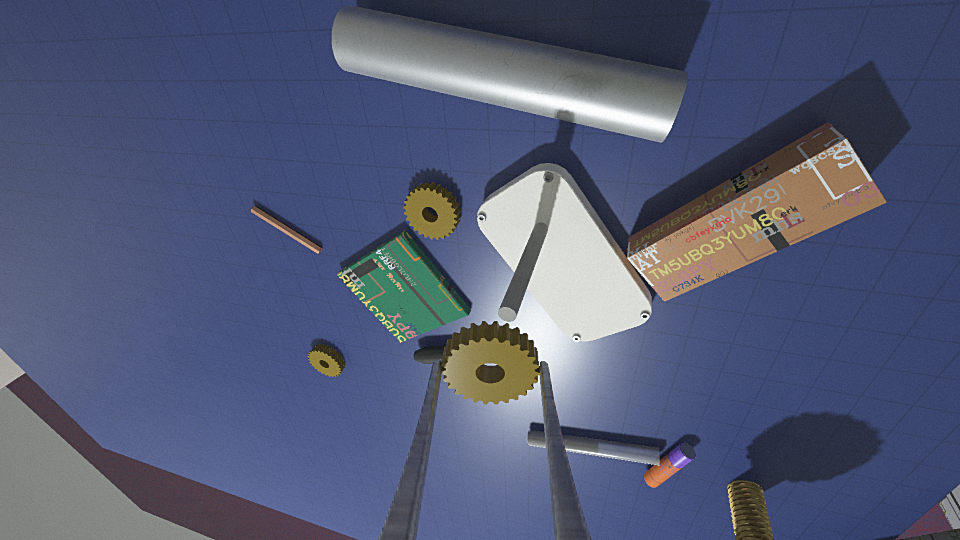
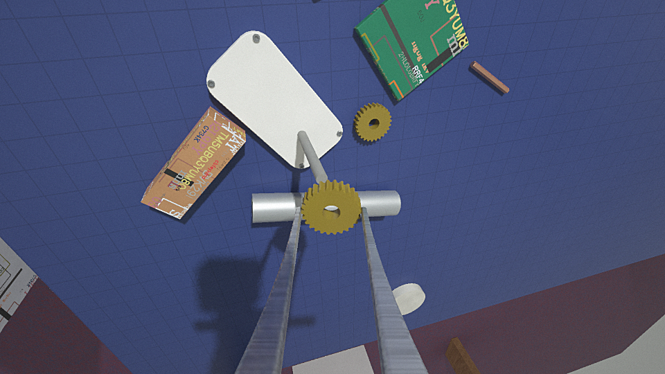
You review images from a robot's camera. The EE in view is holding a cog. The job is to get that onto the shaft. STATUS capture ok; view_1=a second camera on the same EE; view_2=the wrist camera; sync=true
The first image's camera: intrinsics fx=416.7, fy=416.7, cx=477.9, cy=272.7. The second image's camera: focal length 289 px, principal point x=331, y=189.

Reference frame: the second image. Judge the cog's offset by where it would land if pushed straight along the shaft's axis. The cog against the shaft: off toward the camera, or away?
away
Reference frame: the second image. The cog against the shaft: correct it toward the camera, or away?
toward the camera
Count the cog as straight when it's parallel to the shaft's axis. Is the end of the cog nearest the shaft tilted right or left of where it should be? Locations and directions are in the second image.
right
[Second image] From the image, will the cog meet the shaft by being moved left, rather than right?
No
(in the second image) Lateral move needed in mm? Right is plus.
0.7 mm
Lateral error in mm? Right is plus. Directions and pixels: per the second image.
-0.7 mm
